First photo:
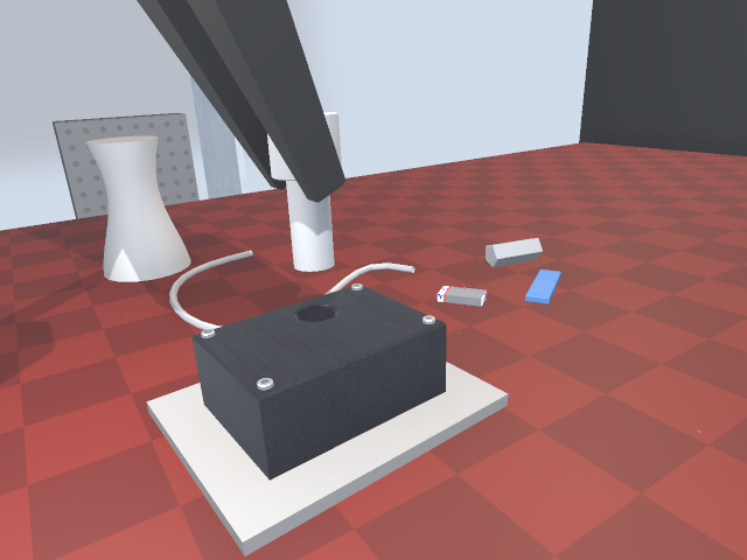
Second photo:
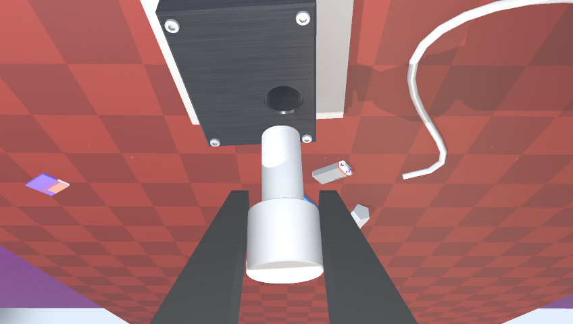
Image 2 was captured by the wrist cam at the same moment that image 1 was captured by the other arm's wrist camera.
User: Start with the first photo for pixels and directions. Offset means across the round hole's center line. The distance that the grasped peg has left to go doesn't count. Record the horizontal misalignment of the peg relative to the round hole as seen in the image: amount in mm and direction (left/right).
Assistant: 1.0 mm right

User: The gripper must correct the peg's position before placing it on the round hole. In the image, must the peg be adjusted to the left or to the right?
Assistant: To the left

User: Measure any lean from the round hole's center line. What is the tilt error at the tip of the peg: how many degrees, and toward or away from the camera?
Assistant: 2.1° toward the camera

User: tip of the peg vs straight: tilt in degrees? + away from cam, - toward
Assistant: -2.1°

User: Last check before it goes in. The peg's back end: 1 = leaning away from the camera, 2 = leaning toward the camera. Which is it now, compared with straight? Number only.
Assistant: 1

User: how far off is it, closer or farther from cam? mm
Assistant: closer, 0.9 mm

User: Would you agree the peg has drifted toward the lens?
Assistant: Yes

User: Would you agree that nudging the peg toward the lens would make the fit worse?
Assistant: Yes
